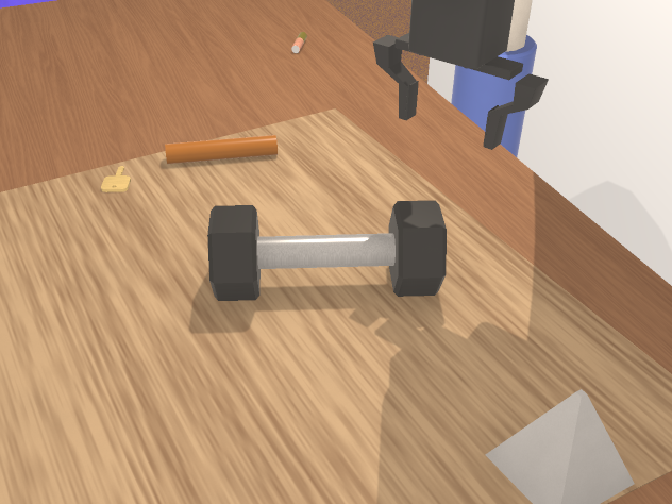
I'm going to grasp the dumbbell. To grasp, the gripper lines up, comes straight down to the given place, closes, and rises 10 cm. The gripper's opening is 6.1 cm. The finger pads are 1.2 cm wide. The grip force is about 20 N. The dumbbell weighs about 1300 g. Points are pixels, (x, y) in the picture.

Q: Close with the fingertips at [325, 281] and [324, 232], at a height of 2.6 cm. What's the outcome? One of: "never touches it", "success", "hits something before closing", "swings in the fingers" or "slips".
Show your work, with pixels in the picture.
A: Way in: clear.
The fingers overlap it by 1.6 cm from their tips.
Width at the pads: 2.3 cm
Once gripped, the pads press on it head-on.
Weight: about 1300 g
Center of mass: [325, 251], 0.1 cm horizontally from the middle of where it's gripped
The pads can hold that.
Answer: success
